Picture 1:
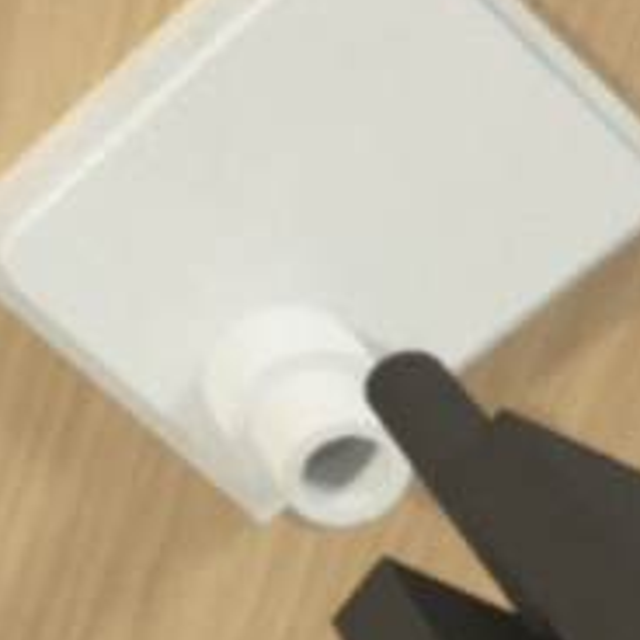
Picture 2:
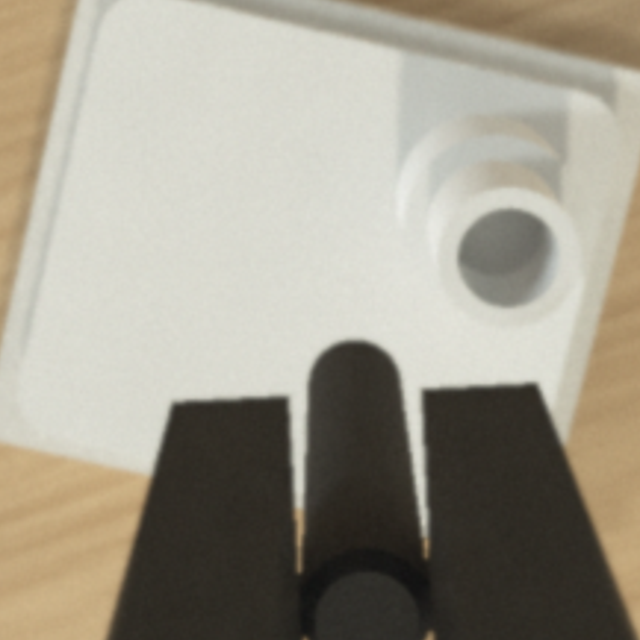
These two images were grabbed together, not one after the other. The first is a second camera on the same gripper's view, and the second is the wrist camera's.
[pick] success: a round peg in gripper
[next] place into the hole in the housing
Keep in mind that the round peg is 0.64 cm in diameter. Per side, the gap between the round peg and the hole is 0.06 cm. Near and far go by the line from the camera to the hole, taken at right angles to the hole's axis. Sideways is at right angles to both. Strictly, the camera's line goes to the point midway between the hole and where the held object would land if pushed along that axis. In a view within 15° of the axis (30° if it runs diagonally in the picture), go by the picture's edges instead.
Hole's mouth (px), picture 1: (346, 473)
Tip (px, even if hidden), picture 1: (402, 380)
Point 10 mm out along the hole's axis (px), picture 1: (391, 543)
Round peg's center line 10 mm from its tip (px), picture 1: (456, 450)
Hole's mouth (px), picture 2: (508, 258)
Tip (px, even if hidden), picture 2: (354, 380)
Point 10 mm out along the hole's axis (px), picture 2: (529, 305)
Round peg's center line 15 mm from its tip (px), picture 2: (359, 485)
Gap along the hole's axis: 6.8 mm
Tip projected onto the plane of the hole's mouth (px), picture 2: (352, 342)
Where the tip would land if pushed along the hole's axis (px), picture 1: (369, 338)
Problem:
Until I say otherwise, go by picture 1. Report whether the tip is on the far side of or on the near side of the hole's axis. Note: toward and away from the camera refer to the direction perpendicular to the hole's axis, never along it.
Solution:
Near side
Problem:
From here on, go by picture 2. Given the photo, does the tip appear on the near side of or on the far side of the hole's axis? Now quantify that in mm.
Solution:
3.7 mm to the far side
